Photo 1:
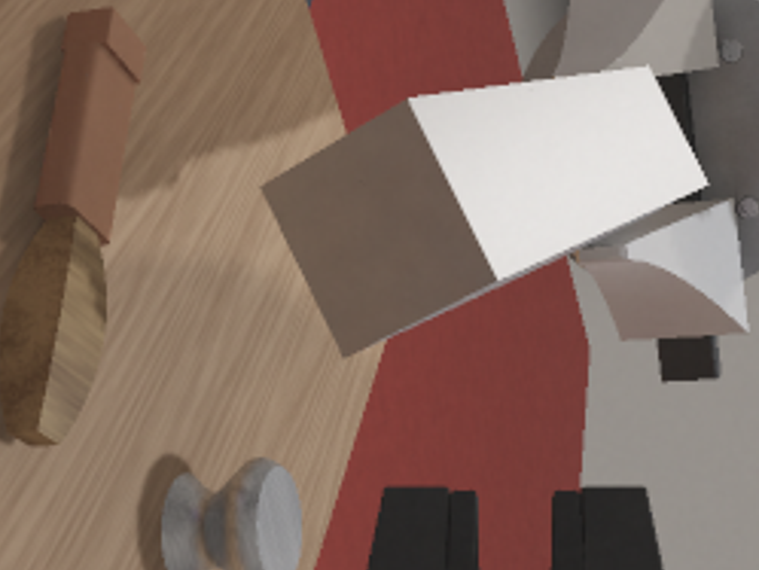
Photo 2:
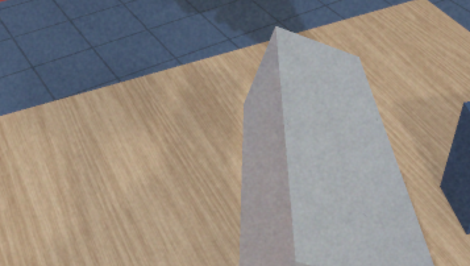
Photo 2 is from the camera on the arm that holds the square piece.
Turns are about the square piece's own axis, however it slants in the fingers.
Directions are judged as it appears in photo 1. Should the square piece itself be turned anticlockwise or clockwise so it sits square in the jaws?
clockwise

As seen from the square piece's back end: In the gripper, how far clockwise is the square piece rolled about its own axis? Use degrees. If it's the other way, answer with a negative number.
21

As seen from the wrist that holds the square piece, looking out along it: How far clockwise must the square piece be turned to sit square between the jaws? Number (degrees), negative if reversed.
-21

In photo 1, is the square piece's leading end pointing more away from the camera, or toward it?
toward

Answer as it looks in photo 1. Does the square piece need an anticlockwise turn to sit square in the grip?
no
